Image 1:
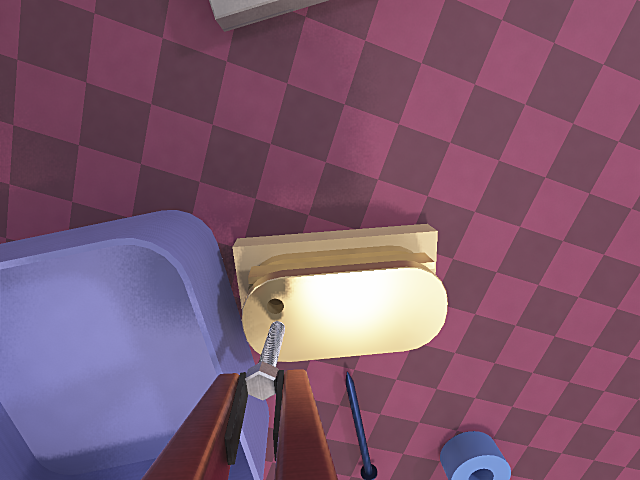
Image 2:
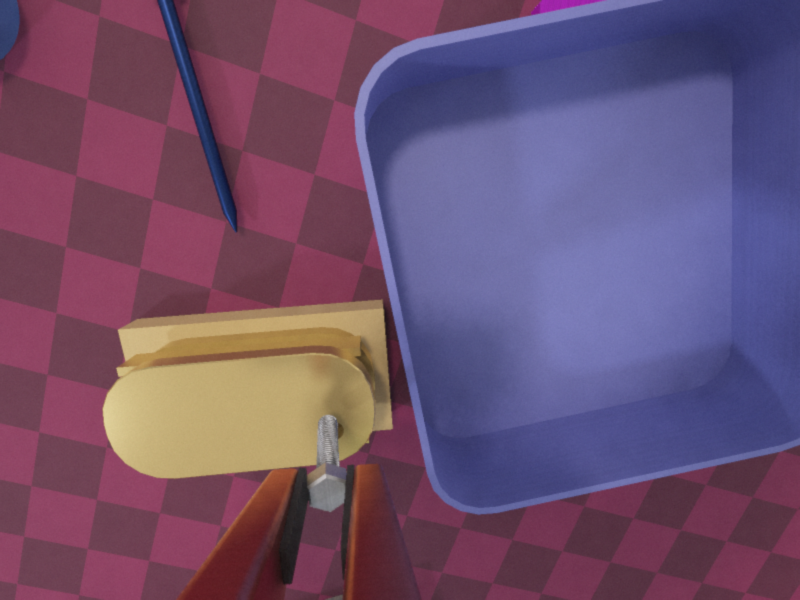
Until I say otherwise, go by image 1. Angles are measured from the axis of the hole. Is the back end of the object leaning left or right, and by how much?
Left, 6°
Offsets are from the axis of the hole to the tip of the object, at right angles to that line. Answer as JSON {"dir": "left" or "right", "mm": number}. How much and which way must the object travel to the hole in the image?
{"dir": "left", "mm": 1.9}
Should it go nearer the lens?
Yes
